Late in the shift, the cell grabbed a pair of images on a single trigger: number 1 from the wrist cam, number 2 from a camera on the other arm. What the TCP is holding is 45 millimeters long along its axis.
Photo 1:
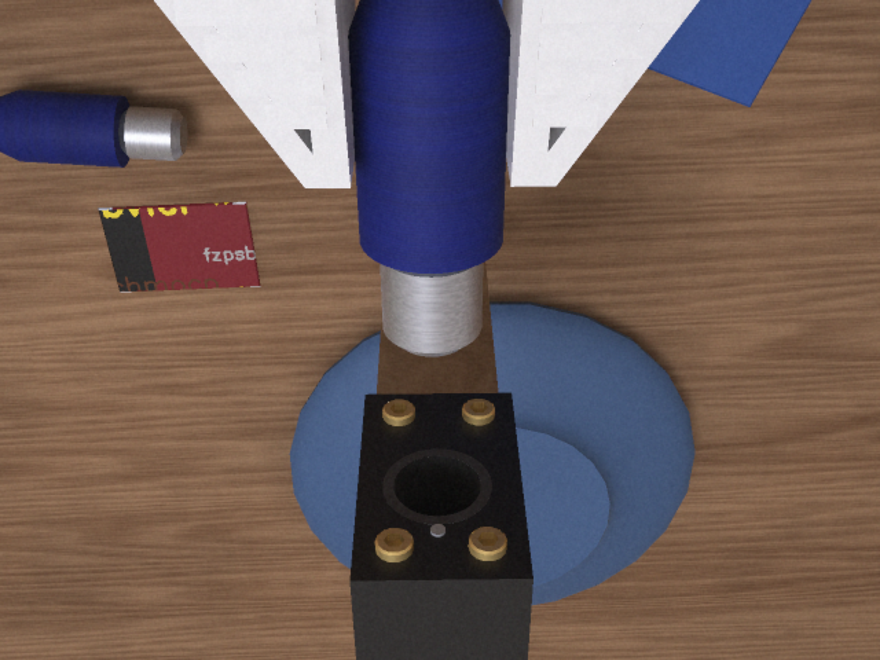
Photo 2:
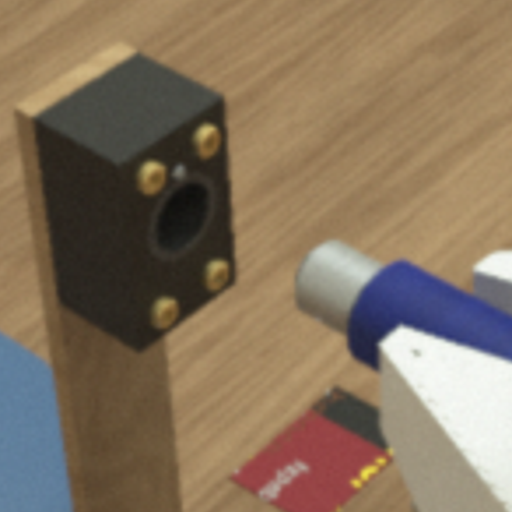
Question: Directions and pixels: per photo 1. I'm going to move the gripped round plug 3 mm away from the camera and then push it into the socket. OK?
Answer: Yes. It's already straight, so go ahead.
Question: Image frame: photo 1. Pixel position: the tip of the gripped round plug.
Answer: (432, 336)
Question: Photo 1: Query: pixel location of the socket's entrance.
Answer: (437, 485)
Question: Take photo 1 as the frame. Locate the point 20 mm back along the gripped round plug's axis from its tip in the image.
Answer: (430, 189)
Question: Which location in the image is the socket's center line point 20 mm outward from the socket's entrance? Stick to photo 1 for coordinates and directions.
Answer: (436, 370)
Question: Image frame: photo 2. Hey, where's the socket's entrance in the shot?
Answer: (182, 217)
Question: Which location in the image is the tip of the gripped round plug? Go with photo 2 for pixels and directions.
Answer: (312, 272)
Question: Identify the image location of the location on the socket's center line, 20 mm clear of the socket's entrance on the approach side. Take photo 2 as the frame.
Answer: (275, 269)
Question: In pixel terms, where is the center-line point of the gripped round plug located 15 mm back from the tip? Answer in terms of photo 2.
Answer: (388, 314)
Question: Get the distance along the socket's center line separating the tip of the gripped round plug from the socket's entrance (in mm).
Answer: 27 mm
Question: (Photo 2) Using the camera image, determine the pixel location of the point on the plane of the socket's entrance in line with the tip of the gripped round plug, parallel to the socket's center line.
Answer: (183, 200)
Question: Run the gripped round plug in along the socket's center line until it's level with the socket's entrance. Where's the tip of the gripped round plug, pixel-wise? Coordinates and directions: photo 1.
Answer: (434, 500)
